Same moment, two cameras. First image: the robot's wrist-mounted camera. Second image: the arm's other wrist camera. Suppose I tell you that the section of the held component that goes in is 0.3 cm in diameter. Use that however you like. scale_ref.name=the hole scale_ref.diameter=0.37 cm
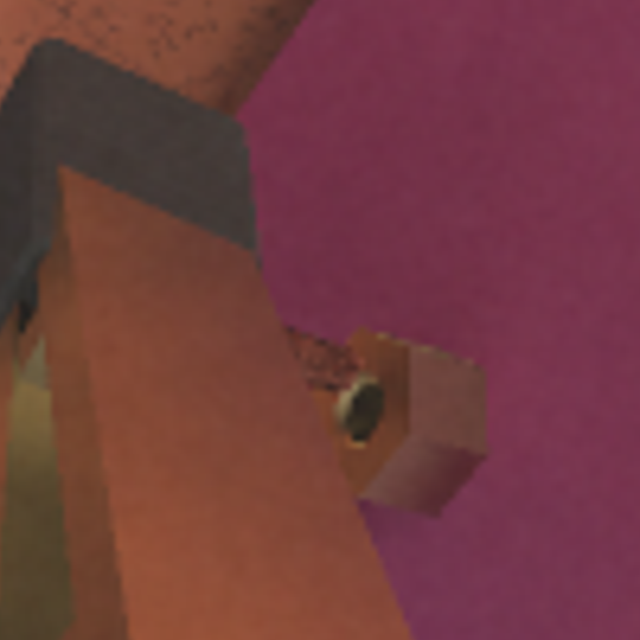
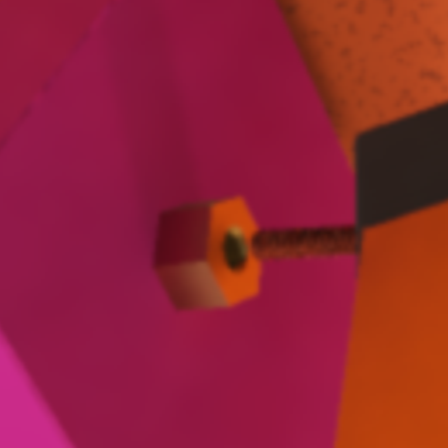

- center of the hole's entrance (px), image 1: (358, 410)
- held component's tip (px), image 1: (345, 371)
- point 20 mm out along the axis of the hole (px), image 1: (86, 334)
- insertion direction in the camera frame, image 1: [0.84, 0.25, 0.48]
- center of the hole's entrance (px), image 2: (235, 250)
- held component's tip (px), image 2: (256, 245)
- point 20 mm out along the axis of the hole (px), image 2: (425, 229)
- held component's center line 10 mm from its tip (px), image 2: (349, 239)
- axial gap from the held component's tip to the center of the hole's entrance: 1.1 mm
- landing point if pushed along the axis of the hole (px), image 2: (247, 246)
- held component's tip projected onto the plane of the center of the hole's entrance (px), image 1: (359, 375)

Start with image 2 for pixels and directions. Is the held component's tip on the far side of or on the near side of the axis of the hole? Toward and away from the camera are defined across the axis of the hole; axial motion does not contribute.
far side

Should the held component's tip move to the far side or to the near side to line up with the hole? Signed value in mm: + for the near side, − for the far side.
2.3

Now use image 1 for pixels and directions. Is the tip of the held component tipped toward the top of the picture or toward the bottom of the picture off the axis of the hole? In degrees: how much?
Hard to tell from this view: probably between 21° up and 8° down. I'd look again from closer, or from another side.

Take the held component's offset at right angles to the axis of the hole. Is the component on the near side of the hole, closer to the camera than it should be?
No
